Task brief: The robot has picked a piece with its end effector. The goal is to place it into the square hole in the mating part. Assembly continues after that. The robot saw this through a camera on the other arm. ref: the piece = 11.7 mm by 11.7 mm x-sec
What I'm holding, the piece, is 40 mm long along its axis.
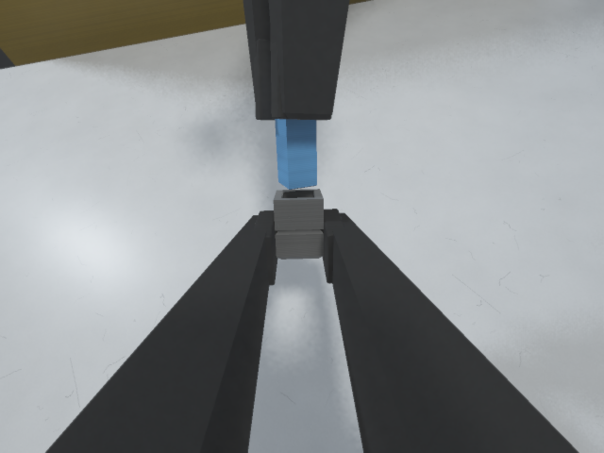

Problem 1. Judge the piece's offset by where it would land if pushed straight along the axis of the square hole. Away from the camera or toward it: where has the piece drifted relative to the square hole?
Away from it
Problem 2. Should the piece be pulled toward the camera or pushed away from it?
pulled
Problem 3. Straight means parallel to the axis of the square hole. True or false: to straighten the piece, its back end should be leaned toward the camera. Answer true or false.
false
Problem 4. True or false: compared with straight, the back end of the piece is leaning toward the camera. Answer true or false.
true
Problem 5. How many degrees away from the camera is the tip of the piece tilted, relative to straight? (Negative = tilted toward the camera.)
5°
